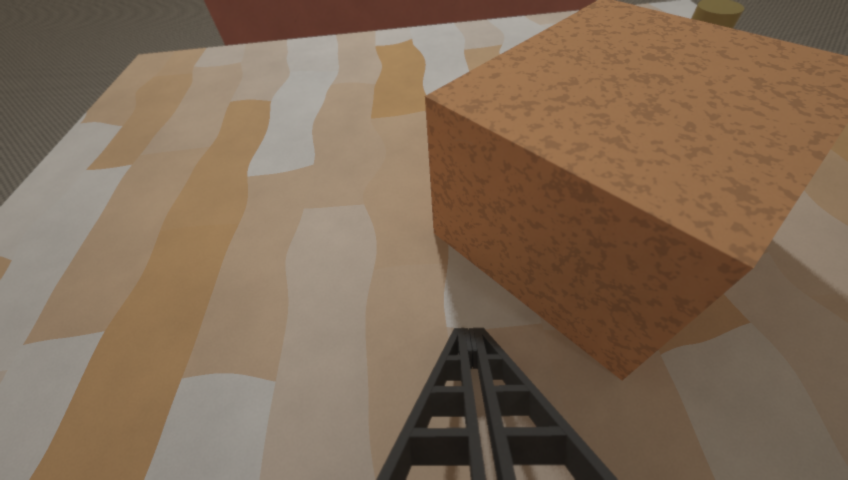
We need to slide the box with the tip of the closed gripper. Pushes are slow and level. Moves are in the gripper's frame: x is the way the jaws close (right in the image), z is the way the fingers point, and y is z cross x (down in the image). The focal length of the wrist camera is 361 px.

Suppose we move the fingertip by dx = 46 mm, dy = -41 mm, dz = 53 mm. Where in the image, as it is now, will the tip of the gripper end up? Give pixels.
(545, 216)

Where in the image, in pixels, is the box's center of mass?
(611, 166)

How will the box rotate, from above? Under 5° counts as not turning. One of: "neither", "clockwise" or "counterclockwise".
clockwise
